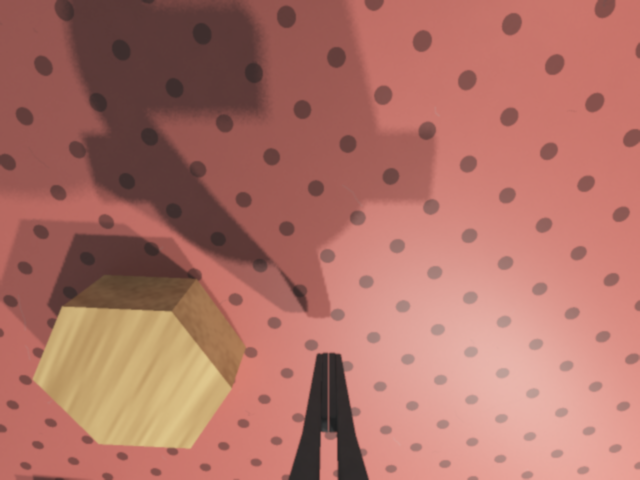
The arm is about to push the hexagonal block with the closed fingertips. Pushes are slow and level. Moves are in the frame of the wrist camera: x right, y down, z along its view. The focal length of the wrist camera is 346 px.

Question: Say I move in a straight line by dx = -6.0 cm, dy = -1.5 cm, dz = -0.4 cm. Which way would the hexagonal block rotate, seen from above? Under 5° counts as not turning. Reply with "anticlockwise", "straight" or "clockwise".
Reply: anticlockwise

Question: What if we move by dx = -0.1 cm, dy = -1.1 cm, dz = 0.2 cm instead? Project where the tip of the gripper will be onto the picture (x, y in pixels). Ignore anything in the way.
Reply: (326, 328)
